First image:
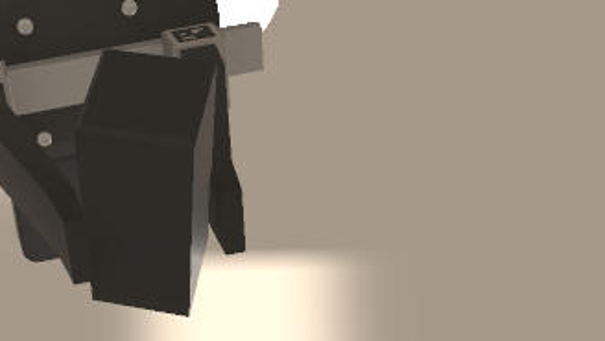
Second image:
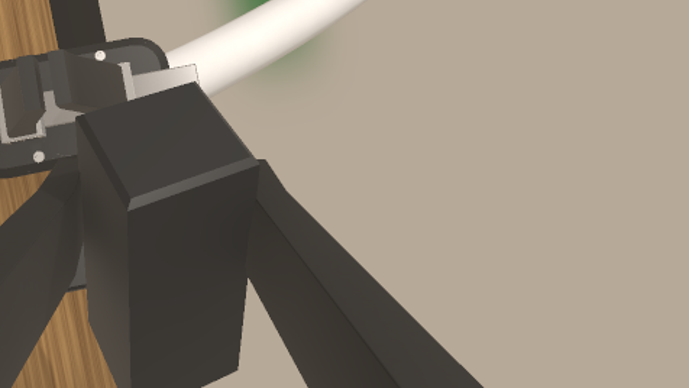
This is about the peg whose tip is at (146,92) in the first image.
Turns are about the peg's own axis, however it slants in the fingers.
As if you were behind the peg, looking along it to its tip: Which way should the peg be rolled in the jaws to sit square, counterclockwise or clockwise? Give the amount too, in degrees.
clockwise, 25.4 degrees

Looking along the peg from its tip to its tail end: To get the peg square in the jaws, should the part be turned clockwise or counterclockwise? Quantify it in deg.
counterclockwise, 25.4 degrees

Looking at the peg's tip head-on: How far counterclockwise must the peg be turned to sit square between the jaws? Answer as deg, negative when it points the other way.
25.4

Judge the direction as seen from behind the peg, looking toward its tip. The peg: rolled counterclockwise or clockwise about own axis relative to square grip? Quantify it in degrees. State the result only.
counterclockwise, 25.4 degrees
